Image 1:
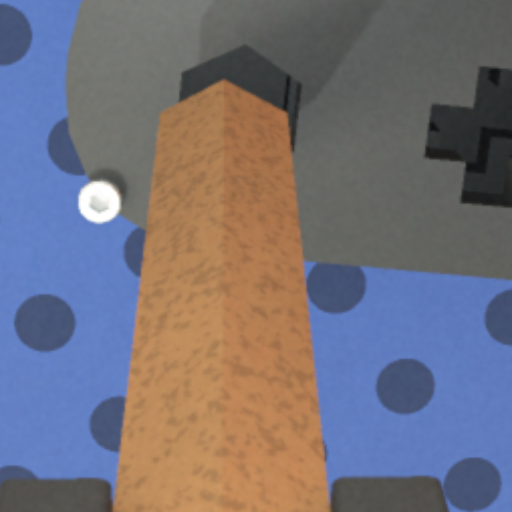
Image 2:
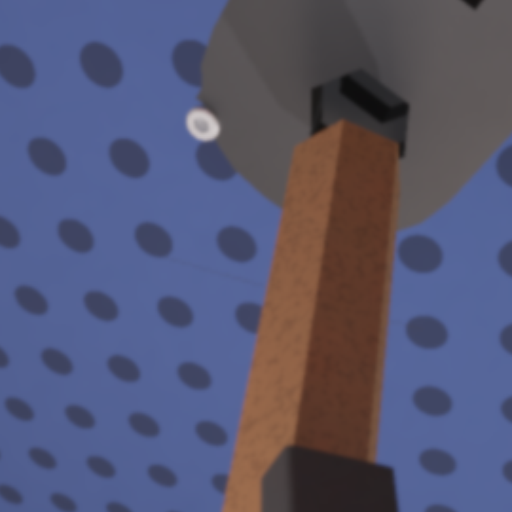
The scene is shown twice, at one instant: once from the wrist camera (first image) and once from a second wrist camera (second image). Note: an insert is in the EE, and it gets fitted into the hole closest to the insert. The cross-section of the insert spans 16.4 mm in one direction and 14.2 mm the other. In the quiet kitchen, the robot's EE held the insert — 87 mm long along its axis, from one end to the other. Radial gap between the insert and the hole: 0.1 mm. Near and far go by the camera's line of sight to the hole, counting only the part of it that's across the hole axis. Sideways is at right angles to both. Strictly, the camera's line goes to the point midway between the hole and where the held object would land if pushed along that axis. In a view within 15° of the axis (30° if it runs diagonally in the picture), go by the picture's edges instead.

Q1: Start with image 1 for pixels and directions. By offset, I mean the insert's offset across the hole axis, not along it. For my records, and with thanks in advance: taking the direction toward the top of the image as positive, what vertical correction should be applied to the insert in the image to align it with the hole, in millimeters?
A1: +2 mm
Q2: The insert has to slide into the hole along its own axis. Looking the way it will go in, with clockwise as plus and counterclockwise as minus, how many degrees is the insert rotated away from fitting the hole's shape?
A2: -6°
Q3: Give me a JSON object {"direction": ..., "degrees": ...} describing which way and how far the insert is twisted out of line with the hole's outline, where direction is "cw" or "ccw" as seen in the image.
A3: {"direction": "ccw", "degrees": 6}
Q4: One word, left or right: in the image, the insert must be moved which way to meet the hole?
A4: right
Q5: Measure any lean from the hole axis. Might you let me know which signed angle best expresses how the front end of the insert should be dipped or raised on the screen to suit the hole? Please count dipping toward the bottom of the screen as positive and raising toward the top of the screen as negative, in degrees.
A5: +13°
